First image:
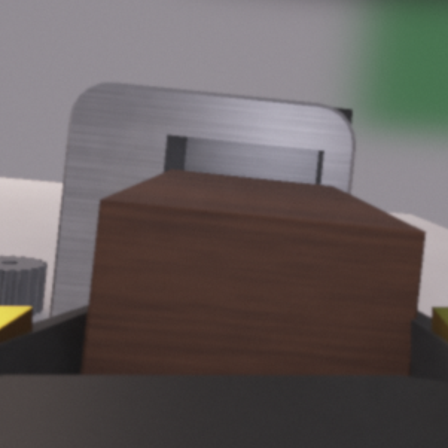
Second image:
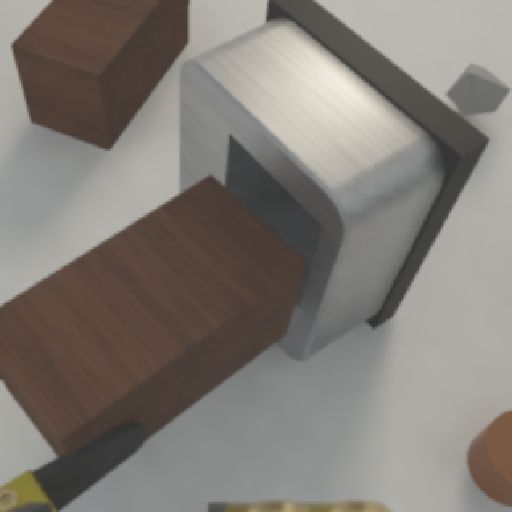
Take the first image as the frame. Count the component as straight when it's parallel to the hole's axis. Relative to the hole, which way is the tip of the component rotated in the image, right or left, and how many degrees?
Left, 5 degrees
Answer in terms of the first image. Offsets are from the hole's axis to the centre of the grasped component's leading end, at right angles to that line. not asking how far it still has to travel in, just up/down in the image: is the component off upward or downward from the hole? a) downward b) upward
a
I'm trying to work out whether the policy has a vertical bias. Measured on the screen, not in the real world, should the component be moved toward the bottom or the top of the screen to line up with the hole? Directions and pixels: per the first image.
Top
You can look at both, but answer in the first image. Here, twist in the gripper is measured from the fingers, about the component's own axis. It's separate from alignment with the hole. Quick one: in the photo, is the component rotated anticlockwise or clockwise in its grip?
It's rotated clockwise in its grip.
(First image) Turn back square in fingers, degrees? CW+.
-6°
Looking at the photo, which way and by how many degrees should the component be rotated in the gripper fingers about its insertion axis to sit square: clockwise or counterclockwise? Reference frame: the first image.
counterclockwise, 6°
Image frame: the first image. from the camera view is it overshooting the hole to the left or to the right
to the right
